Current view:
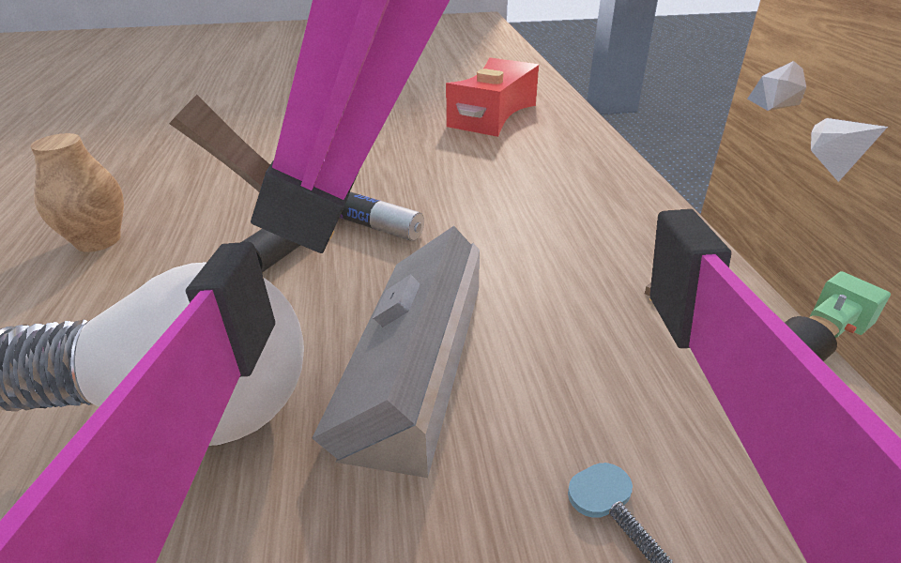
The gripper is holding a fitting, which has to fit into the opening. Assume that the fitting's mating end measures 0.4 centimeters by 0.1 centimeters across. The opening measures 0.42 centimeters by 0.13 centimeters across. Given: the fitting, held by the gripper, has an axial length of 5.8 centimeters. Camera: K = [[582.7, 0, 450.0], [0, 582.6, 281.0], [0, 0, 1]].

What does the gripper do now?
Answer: Swing the fitting's back end 4° up in the image and 7° farther from the camera, pivoting on its tip. Twist it 11° counterclockwise, as seen from its back end. Shift the fitting 1 mm closer to the camera. Then guide it straight in.
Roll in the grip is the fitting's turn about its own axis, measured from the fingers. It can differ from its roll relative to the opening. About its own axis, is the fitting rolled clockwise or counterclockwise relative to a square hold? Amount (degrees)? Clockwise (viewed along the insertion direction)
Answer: Can't tell exactly from this view: probably between 23° clockwise and 17° counterclockwise. I'd look again from closer, or from another side.
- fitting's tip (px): (332, 235)
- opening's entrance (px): (392, 295)
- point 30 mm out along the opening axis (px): (330, 235)
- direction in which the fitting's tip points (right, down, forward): [0.66, 0.60, 0.45]
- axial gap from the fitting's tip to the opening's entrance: 29 mm
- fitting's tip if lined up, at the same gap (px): (331, 236)
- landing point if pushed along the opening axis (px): (392, 294)
